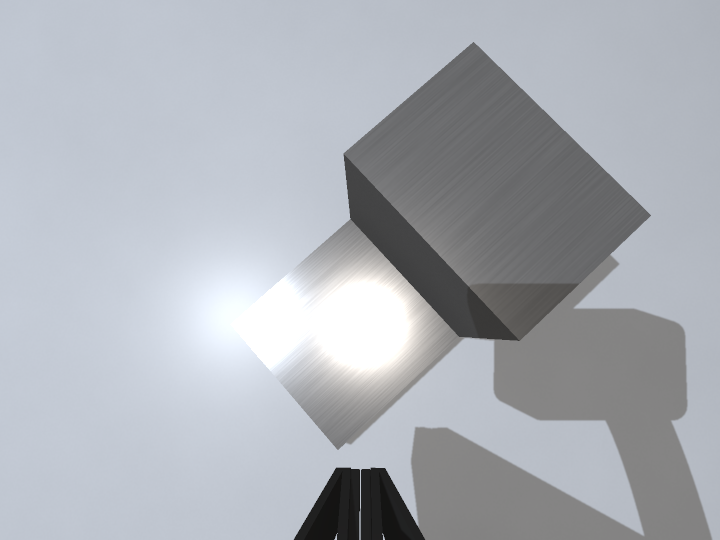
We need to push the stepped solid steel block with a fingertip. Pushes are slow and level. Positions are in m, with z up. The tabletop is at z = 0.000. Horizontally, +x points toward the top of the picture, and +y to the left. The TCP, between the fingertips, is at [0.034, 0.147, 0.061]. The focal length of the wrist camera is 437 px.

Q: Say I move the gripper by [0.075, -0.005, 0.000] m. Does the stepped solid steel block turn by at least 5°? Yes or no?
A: Yes

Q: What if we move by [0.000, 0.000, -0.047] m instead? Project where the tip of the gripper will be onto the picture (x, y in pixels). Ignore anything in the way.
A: [361, 436]

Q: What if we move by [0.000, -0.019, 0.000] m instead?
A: [450, 491]

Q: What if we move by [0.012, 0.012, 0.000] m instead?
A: [303, 431]

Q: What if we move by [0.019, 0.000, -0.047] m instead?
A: [361, 374]

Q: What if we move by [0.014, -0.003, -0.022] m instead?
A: [372, 404]

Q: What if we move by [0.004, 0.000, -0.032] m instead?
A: [360, 434]

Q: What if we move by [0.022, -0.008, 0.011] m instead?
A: [403, 386]

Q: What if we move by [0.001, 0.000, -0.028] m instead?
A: [360, 451]
